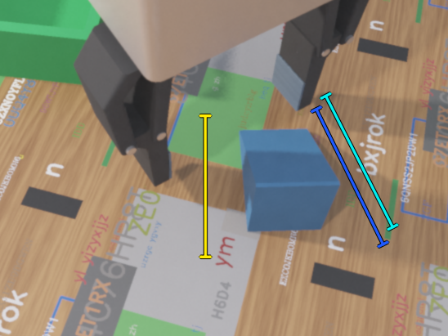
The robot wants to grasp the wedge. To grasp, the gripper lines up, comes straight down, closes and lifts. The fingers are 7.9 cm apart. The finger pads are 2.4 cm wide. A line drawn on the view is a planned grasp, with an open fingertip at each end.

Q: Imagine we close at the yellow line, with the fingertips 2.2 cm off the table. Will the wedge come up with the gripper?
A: No.
